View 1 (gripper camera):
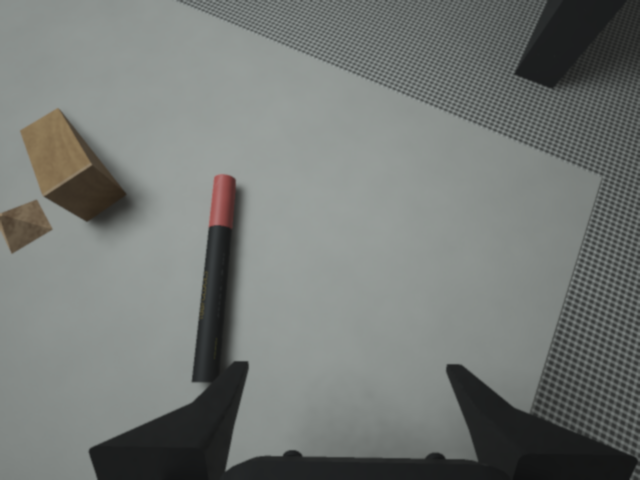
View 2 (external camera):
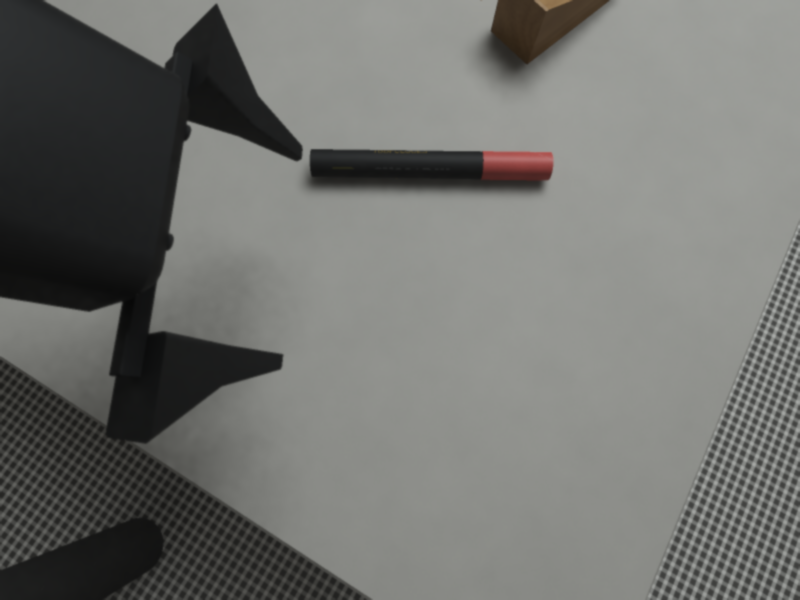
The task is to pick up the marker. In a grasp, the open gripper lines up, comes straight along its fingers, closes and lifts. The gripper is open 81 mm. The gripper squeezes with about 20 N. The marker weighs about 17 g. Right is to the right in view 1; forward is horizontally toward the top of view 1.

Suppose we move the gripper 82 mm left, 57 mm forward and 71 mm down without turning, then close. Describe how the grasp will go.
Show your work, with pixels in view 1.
Open fingertips: [154, 273] and [275, 274]
Their height above the table: 12 mm
Way in: clear.
The fingers overlap it by 7 mm from their tips.
Width at the pads: 14 mm
Once gripped, the pads press on it about 25° from head-on.
Weight: about 17 g
Center of mass: [216, 269]
The pads can hold that.
Answer: It's held firmly, and lifts cleanly.
